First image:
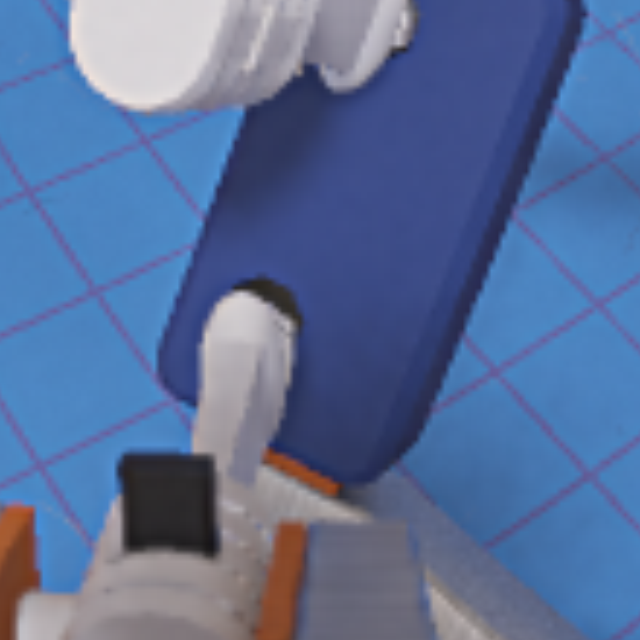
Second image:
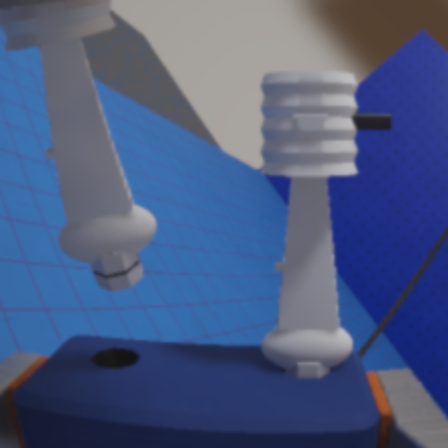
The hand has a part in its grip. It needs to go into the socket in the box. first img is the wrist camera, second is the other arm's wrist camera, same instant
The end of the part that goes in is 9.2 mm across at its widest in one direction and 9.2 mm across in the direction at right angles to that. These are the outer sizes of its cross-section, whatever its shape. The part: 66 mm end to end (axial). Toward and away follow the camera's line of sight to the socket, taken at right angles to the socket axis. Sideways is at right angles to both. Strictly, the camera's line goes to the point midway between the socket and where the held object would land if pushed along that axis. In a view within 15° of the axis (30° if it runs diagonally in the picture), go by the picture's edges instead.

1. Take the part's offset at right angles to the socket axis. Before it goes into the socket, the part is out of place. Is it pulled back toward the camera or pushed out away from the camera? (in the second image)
Pulled back
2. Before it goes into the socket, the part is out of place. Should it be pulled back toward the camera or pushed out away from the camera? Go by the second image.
Pushed out
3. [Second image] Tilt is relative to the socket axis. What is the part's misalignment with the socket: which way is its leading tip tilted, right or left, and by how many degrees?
Right, 12 degrees
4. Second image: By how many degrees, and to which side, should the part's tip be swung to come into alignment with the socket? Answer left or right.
12 degrees, left
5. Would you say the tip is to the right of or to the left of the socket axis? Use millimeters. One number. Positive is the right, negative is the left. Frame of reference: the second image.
+2.6
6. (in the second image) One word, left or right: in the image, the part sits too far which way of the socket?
right
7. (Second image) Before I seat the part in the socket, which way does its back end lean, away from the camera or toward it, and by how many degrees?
Toward the camera, by 18 degrees.
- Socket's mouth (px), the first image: (262, 318)
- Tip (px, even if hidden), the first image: (252, 336)
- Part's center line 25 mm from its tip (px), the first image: (226, 442)
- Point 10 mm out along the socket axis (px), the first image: (230, 333)
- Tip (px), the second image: (120, 277)
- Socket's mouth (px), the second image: (115, 357)
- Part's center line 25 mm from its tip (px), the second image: (86, 160)
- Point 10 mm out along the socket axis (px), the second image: (111, 316)
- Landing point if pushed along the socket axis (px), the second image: (129, 373)
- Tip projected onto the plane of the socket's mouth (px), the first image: (320, 304)
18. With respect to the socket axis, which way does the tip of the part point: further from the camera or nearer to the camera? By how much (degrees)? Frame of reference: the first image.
10 deg further
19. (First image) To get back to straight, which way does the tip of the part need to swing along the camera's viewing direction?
Toward the camera
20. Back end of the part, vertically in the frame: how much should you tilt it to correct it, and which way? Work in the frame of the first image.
19°, up
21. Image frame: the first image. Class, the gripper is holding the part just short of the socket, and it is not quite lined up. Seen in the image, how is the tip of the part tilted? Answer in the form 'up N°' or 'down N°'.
up 19°
